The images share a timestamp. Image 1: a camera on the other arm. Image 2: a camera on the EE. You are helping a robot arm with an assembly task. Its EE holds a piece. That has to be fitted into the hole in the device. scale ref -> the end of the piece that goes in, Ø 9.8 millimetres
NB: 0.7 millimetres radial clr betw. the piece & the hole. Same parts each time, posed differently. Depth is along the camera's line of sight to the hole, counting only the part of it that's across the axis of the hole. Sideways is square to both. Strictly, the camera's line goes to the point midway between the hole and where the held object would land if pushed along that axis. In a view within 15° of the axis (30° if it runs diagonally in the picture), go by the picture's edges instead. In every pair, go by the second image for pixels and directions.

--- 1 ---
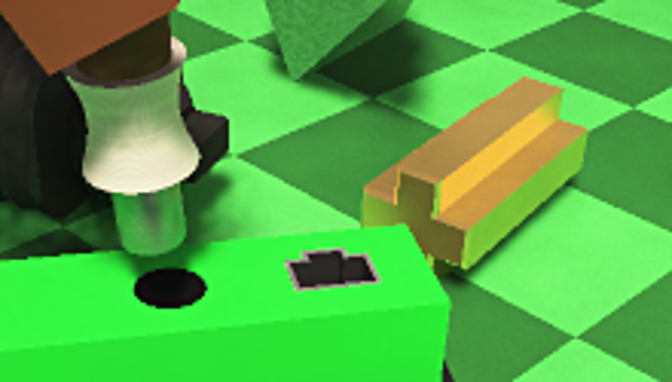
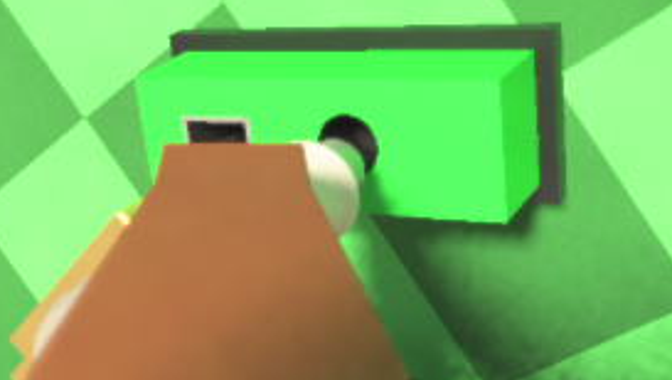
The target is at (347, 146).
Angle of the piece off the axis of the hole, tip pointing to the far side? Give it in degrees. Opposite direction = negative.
6

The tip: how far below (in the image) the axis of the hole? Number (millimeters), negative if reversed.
1.7

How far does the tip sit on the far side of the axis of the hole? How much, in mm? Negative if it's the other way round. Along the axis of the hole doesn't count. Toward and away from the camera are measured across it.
-1.4
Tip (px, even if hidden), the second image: (336, 168)
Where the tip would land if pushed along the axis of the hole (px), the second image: (360, 149)
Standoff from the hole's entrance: 9.0 mm

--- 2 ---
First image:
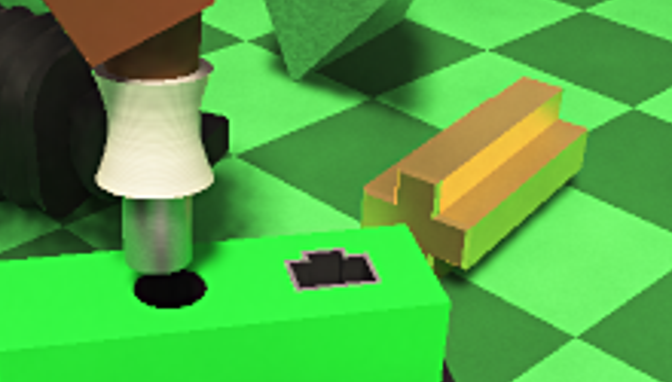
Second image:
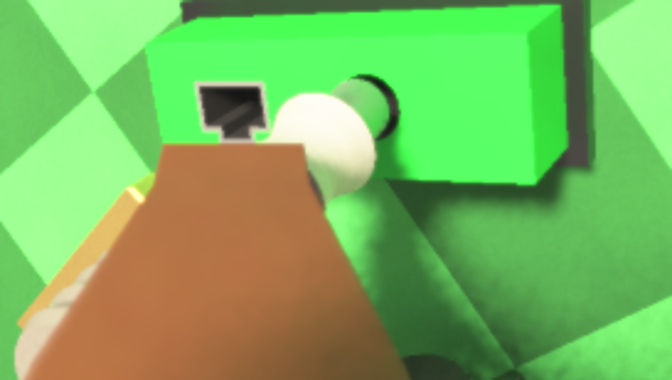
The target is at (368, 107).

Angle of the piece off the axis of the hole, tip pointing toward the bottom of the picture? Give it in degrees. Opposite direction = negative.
-8

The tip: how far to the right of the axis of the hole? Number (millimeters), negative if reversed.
1.6

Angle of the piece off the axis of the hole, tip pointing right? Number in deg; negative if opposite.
0

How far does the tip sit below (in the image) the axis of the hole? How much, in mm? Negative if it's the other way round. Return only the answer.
-2.4
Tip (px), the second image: (360, 107)
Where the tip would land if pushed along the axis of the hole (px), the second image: (377, 95)
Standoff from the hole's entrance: 6.5 mm

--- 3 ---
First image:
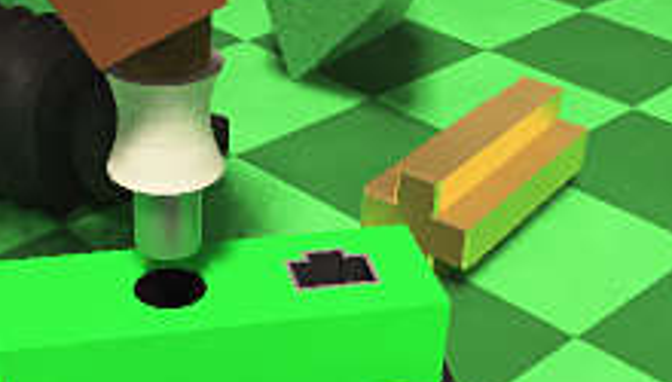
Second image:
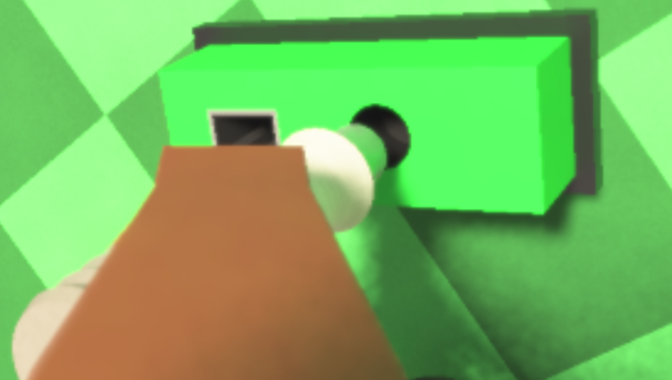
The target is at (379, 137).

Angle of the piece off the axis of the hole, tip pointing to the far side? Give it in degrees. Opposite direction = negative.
0

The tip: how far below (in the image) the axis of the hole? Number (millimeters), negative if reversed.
0.0

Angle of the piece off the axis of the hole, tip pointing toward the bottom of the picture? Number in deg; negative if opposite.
0

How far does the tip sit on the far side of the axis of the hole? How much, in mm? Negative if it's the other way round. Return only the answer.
0.0
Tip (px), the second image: (358, 153)
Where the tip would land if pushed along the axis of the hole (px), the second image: (379, 137)
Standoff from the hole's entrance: 8.0 mm

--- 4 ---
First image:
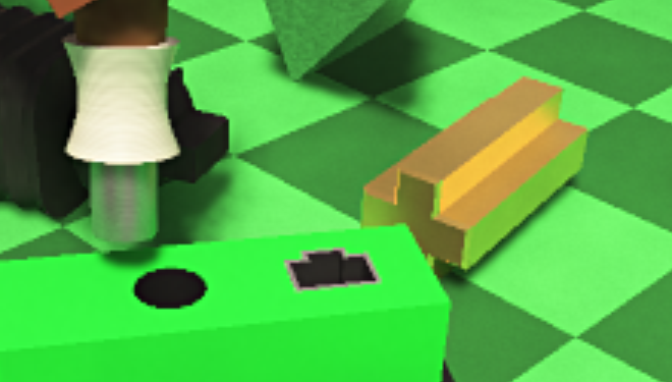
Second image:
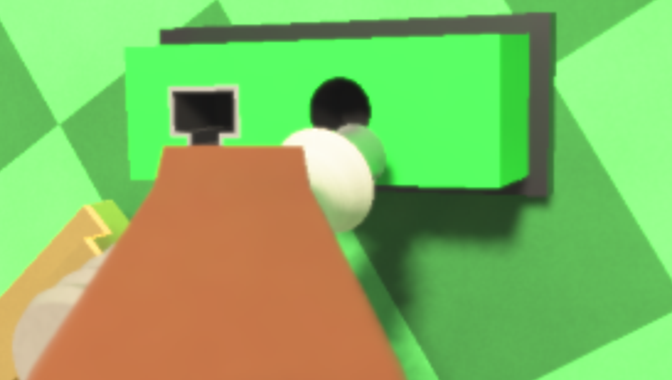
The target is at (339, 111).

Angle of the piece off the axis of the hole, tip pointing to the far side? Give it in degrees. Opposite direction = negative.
-6

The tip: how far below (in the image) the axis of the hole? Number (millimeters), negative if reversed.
7.2

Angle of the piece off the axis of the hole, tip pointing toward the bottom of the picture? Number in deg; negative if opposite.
-13

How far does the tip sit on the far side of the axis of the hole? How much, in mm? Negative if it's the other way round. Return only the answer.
-4.6
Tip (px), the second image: (358, 153)
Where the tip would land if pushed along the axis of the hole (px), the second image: (373, 149)
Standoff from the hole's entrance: 6.5 mm

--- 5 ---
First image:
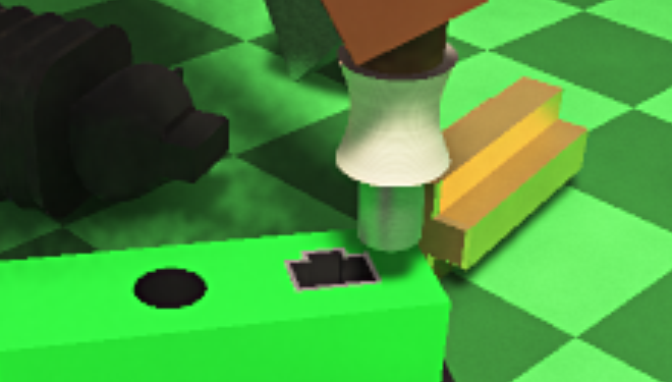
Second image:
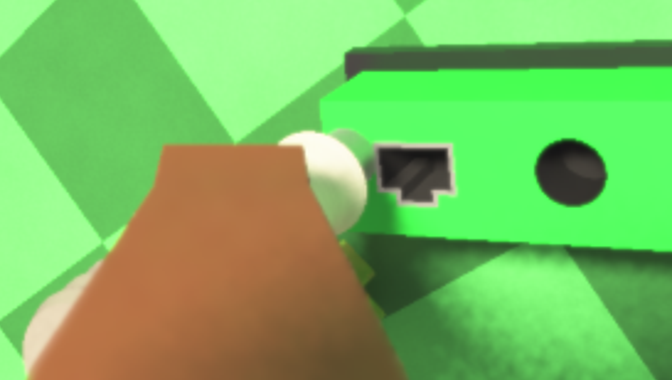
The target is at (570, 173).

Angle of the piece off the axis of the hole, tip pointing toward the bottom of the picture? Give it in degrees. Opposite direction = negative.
1

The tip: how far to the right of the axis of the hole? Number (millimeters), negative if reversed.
-33.0

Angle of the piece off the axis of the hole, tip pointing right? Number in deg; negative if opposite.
-2
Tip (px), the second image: (347, 156)
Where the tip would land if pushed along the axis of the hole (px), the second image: (371, 138)
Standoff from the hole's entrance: 9.2 mm
